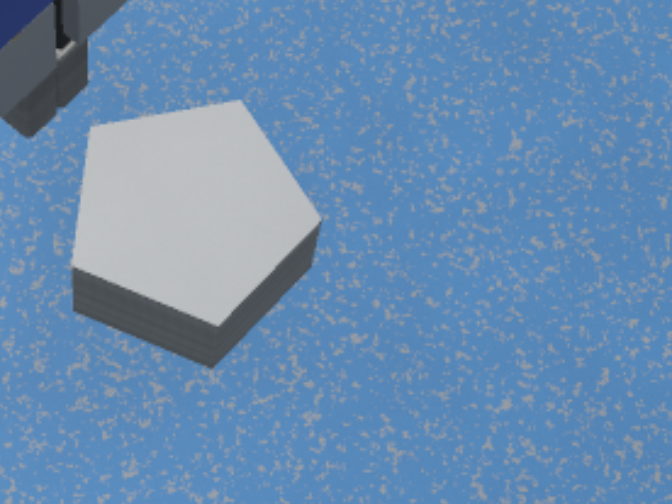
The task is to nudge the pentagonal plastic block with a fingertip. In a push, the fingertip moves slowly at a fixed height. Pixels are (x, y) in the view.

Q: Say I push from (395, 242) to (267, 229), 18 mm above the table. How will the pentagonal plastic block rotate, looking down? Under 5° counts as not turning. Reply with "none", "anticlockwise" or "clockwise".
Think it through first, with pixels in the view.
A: In the view, it goes mostly left.
The center of mass is at (186, 230). Projected to the push's height, it's at (187, 219).
The push's line passes through the center of mass.
Pushing left, through the center of mass, slides it with almost no turn.
Answer: none
